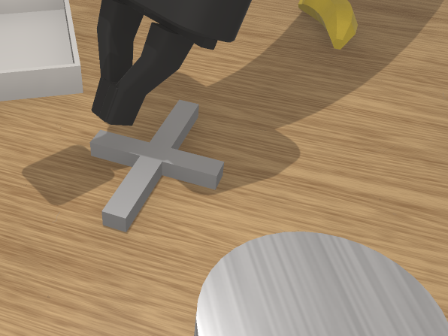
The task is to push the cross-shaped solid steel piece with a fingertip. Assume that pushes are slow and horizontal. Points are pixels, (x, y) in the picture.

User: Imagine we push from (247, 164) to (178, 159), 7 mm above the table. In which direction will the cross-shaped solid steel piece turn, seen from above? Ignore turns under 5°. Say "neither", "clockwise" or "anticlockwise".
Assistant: clockwise
